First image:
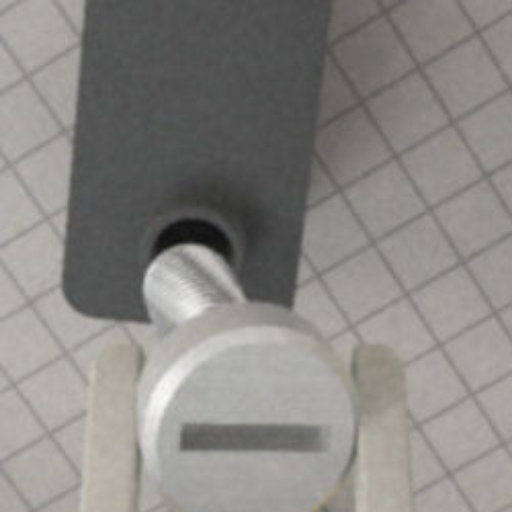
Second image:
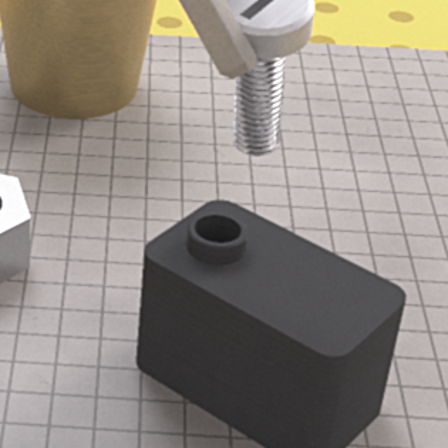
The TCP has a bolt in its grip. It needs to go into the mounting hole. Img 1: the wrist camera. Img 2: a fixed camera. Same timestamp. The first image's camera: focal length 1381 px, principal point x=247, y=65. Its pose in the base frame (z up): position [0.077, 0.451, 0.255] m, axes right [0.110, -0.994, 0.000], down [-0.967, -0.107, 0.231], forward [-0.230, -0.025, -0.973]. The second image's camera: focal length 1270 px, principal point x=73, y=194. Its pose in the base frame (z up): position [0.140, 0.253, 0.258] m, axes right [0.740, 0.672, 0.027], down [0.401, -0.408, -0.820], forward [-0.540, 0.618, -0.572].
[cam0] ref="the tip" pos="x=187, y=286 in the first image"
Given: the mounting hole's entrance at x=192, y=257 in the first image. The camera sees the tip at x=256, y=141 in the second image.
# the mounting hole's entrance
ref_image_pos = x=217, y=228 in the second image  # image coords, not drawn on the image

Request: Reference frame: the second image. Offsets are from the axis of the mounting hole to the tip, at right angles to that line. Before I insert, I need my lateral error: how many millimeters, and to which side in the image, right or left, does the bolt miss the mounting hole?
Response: 6.0 mm, right
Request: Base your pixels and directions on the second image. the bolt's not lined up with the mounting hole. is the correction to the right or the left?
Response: to the left
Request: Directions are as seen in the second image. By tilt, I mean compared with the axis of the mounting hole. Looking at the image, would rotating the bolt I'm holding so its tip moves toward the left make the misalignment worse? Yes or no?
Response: No
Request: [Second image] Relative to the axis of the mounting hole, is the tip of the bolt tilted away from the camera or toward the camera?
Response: away
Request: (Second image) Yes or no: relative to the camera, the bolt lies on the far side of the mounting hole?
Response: No
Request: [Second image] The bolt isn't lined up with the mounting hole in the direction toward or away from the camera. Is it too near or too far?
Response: Too near
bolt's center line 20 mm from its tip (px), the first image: x=220, y=357
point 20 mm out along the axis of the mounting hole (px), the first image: x=185, y=320
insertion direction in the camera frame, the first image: [0.00, -0.23, 0.97]
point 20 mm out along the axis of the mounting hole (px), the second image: x=226, y=155
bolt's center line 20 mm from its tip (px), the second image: x=260, y=69
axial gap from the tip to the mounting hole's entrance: 26.6 mm
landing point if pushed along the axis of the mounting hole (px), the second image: x=243, y=241
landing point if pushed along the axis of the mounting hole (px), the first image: x=196, y=205
